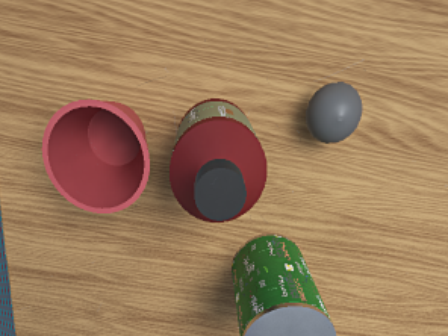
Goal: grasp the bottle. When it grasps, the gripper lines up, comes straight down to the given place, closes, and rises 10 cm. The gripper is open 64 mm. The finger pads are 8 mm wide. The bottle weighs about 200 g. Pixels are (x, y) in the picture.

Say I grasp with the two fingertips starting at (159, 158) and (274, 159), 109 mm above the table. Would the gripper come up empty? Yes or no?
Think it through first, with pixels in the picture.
Way in: clear.
The fingers overlap it by 20 mm from their tips.
They meet a corner or a slope.
That's too steep for friction to hold.
Answer: Yes
